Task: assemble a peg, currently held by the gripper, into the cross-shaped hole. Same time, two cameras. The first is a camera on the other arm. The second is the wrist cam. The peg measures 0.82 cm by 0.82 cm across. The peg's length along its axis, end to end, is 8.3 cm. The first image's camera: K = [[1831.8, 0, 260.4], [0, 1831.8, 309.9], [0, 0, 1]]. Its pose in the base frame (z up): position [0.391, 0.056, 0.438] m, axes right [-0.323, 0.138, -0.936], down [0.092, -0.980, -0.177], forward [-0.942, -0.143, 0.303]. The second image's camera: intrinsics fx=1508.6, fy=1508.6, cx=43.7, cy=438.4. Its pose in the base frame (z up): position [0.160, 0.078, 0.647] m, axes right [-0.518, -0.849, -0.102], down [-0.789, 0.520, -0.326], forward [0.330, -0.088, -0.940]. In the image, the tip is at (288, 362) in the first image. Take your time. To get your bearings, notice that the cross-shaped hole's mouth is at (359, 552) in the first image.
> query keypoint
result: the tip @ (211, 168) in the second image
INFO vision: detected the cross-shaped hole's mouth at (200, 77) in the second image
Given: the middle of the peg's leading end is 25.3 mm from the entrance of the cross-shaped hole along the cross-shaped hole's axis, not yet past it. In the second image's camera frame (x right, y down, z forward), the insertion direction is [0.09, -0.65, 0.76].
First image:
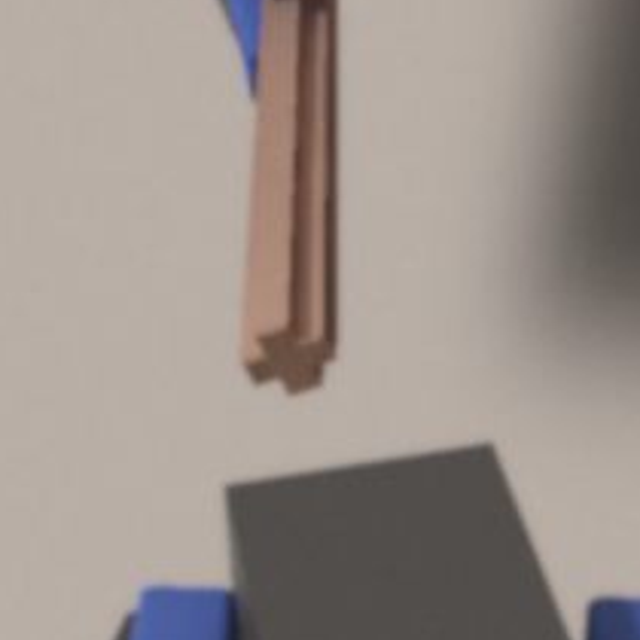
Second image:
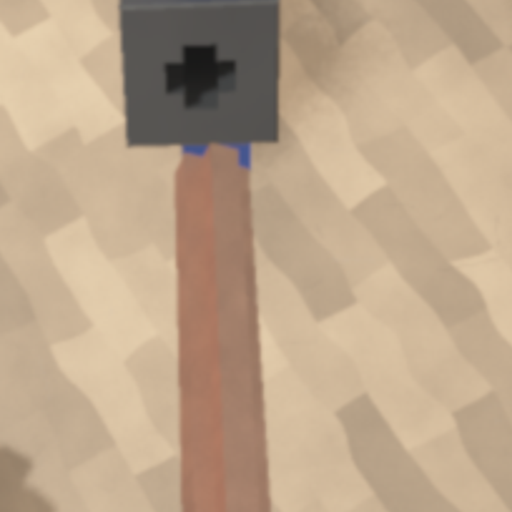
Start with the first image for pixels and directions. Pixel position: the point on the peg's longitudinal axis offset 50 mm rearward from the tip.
(297, 75)

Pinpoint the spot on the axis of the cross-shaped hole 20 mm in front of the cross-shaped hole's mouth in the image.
(309, 387)

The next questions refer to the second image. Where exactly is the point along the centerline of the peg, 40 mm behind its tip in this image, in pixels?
(222, 432)

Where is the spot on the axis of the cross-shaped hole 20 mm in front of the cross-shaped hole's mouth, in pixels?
(198, 153)

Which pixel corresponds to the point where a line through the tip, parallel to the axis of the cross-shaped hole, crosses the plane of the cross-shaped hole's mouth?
(212, 70)

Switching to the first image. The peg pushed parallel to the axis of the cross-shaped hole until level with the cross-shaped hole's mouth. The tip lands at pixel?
(347, 568)

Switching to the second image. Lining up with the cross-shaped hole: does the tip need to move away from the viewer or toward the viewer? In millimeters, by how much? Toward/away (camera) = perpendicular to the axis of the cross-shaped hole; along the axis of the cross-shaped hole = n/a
away, 1.0 mm

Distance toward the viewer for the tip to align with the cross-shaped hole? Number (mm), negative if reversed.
-1.0

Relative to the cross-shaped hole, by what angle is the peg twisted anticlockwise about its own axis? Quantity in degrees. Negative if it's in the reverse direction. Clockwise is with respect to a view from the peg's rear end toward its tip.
-22

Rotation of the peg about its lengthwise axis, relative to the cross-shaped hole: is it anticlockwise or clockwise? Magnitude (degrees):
clockwise, 22°

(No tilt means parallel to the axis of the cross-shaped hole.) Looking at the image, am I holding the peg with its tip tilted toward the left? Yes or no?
Yes

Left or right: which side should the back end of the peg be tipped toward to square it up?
Left

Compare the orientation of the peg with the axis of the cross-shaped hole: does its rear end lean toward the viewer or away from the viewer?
away

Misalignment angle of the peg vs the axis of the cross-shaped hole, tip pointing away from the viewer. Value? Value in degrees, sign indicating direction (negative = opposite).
-12

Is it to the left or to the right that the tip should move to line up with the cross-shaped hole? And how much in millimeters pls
left, 1.6 mm

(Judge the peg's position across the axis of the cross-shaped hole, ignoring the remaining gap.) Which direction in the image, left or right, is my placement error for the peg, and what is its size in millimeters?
Right, 1.6 mm

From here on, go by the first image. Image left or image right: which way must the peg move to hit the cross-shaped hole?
Image right

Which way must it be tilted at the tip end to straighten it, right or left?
right

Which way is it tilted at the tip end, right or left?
left
